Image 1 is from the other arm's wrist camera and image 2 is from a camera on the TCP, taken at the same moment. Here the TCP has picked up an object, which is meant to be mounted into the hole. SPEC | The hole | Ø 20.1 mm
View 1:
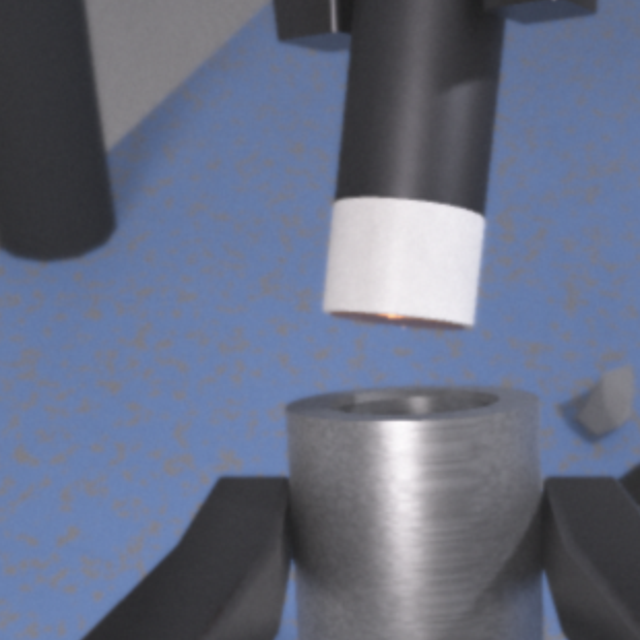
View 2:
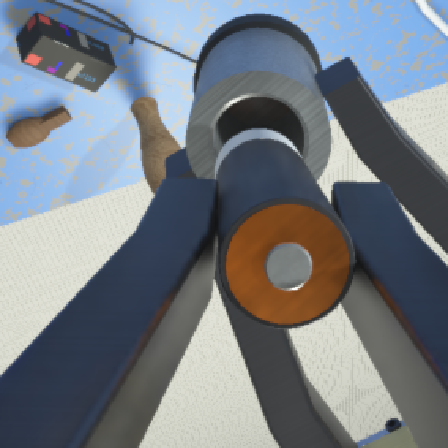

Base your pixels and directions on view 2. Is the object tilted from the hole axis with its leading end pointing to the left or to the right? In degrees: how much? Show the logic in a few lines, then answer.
Leading end at x=258, y=172
50 mm back along its center line: x=278, y=235
If it were straight, that would be at x=258, y=293
The difference has a component of 19.8 px to the right
At about 6.61 px/mm, that's 19.8 / 6.61 = 3.0 mm
Its back end leans asin(3.0 / 50) = 3° that way, so its leading end points to the left
So: left, 3°
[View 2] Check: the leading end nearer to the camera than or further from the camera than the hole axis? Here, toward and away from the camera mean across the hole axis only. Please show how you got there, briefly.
View 2: leading end at x=258, y=172, hole at x=258, y=142
View 1: leading end at x=397, y=322, hole at x=412, y=401
Let g be the gap along the axis, d the offset away from view 2's camera, and s the offset to the right in view 2
s ≈ 0.0 mm
In view 2 it looks 6.2 mm out along the axis: 0.33 g + 0.94 d = 6.2
In view 1 it looks 9.6 mm out along the axis: 0.99 g - 0.12 d - 0.07 s = 9.6
Solving: g = 10.1 mm, d = 3.1 mm
So: further
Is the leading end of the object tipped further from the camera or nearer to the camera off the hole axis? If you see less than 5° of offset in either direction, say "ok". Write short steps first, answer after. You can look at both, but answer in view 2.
Leading end at x=258, y=172
50 mm back along its center line: x=278, y=235
If it were straight, that would be at x=258, y=293
The difference has a component of 54.8 px nearer to the camera
At about 5.92 px/mm, that's 54.8 / 5.92 = 9.3 mm
Its back end leans asin(9.3 / 50) = 11° that way, so its leading end points further from the camera
So: further
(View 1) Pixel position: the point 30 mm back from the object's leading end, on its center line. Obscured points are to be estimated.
x=424, y=72
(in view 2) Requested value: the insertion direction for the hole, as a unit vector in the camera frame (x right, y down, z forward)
[0.01, -0.35, 0.94]
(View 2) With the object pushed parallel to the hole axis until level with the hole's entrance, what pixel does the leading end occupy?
x=258, y=155
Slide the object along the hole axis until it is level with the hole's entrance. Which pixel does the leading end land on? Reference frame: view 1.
x=400, y=404
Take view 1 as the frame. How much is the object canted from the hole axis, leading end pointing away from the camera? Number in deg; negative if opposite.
-8
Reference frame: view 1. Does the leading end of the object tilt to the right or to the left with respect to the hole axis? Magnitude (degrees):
left, 8°
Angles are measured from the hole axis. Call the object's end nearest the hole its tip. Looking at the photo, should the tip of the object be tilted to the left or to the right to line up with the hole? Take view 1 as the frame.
To the right.
